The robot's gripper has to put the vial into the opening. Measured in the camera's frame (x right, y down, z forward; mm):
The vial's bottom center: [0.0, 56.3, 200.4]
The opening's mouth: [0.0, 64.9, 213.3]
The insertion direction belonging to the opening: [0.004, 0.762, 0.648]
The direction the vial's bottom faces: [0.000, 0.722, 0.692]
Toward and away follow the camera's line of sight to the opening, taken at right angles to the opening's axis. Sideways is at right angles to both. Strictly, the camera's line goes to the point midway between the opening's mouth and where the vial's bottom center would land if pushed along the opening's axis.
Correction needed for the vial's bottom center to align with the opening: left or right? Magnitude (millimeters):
0.0 mm
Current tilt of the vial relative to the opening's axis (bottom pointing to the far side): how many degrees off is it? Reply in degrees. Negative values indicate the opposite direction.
3.4
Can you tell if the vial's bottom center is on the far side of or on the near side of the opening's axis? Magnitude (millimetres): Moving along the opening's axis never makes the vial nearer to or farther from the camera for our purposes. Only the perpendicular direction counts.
near side, 4.2 mm
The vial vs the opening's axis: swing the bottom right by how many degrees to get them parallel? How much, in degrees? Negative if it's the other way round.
0.2
